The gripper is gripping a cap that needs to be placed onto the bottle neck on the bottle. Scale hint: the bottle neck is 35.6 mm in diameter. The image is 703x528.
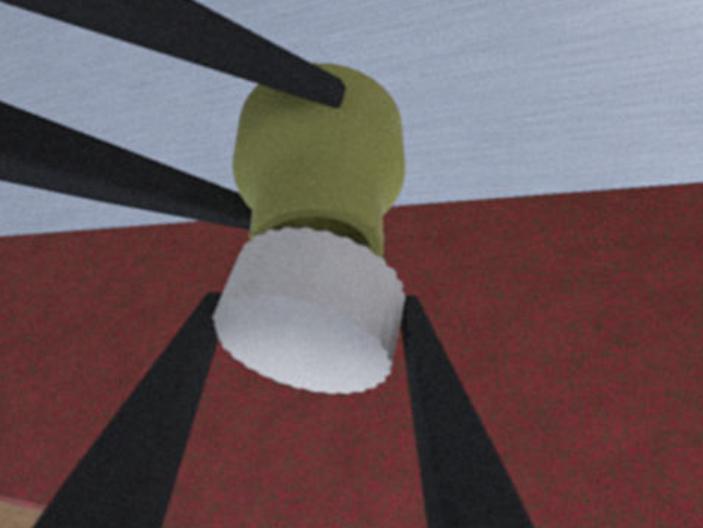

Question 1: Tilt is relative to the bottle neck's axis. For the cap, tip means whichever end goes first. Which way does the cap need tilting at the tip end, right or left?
Left

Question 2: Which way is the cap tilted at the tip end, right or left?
Right

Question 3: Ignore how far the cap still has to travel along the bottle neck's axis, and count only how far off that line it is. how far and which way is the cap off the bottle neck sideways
1 mm right

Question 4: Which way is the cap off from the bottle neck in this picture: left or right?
right

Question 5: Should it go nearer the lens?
No
